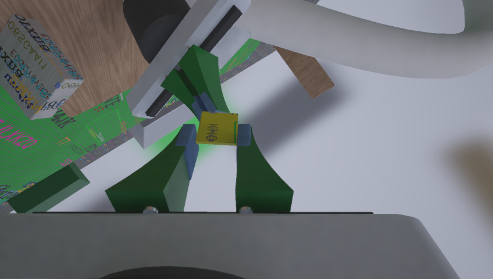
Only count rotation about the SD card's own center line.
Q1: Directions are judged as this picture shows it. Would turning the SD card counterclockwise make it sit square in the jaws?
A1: Yes
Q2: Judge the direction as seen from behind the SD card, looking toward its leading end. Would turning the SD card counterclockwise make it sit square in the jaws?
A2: Yes
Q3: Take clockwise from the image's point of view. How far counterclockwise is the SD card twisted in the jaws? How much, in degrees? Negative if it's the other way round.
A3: -5.7
